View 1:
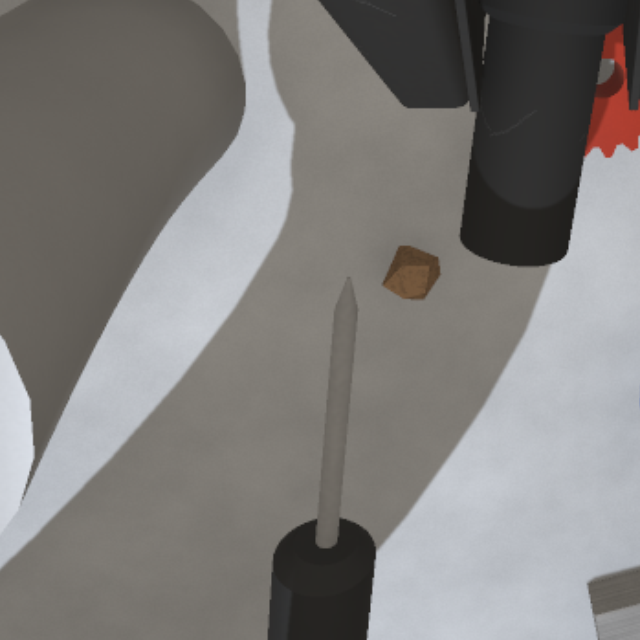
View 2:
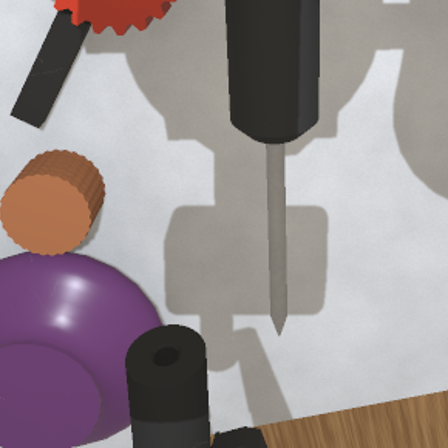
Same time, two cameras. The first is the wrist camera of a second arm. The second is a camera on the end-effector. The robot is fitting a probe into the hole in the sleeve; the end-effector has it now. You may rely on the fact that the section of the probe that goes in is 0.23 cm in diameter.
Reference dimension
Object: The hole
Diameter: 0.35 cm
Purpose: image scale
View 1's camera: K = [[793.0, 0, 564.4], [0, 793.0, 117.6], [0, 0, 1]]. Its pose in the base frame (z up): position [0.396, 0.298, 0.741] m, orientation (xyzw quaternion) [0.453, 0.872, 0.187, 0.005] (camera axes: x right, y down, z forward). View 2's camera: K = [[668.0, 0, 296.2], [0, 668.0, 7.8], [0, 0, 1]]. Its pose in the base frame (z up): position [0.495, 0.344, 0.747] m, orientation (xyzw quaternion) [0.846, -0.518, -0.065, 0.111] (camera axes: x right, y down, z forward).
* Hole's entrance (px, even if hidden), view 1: (514, 241)
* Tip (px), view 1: (349, 277)
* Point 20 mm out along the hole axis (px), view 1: (488, 407)
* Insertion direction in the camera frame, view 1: [0.16, -0.95, -0.26]
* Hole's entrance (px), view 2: (166, 354)
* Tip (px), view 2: (279, 335)
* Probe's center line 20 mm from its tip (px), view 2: (276, 210)
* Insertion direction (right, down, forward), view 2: [0.00, 0.95, 0.30]
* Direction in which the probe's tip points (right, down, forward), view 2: [0.01, 0.95, 0.31]
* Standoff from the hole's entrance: 5 mm
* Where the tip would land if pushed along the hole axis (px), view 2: (279, 361)
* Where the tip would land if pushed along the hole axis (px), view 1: (353, 235)

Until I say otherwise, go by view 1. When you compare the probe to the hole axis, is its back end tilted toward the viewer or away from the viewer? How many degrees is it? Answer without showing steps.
1° toward

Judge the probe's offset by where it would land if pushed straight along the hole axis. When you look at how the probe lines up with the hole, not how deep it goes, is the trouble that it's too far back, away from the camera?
No

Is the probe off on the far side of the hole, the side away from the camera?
No

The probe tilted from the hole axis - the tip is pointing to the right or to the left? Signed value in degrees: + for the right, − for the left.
-1
